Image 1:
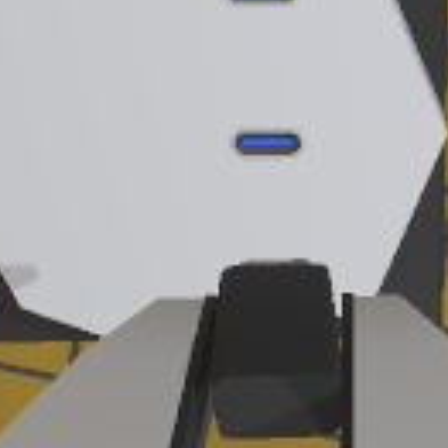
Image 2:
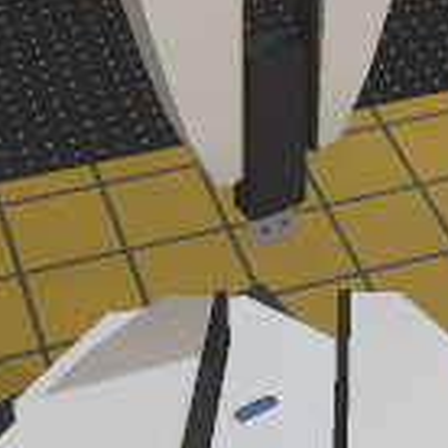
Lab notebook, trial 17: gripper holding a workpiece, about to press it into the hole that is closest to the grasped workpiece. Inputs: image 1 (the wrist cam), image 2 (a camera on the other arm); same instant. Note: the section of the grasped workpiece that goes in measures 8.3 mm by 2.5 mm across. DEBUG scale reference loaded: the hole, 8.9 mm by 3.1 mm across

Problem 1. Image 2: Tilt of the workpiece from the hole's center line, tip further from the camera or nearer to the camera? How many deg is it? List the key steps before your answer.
If it were straight, the workpiece would be seen about 47° from end-on
It's seen about 54° from end-on
Its back end leans 54 - 47 = 7° further from the camera, so its tip points nearer to the camera
Final answer: Nearer, 7 degrees
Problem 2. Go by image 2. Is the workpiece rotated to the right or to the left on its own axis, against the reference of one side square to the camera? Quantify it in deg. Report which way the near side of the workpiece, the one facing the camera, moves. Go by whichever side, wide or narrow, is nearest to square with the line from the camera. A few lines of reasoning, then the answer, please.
Across its tip, its midline runs from (249, 247) to (291, 231)
Square to the camera, that would run from (245, 239) to (295, 238)
So it's rolled about 33° to the right
Final answer: Right, 33 degrees
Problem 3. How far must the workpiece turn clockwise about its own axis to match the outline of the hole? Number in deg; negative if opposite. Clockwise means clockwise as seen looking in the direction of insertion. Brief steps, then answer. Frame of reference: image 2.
Across its tip, its midline runs from (249, 247) to (291, 231)
Matched to the hole, that would run from (249, 247) to (291, 231)
So it's rolled about 0°
Final answer: 0
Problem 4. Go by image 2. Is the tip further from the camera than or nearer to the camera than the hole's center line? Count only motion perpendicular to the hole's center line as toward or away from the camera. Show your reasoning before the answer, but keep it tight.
Image 2: tip at (270, 239), hole at (255, 408)
Image 1: tip at (275, 270), hole at (267, 143)
Let g be the gap along the axis, d the offset away from image 2's camera, and s the offset to the right in image 2
s ≈ 3.0 mm
In image 2 it looks 27.6 mm out along the axis: 0.65 g + 0.76 d - 0.01 s = 27.6
In image 1 it looks 13.0 mm out along the axis: 0.32 g - 0.89 d + 0.32 s = 13.0
Solving: g = 41.1 mm, d = 1.2 mm
Final answer: Further
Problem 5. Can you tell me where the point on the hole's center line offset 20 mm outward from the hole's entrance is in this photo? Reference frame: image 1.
(258, 196)
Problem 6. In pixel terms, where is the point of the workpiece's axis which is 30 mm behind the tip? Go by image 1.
(277, 377)
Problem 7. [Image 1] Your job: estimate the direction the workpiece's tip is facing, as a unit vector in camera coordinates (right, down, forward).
[-0.08, -0.32, 0.95]
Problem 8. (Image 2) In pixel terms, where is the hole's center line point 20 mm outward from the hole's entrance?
(254, 333)
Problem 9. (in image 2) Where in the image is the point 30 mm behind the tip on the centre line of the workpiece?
(269, 79)
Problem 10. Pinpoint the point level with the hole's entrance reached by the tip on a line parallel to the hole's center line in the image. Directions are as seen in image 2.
(272, 402)
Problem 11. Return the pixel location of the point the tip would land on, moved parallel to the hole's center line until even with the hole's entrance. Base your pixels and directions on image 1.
(291, 147)
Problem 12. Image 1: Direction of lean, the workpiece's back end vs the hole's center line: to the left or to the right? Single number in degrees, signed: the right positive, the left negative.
2
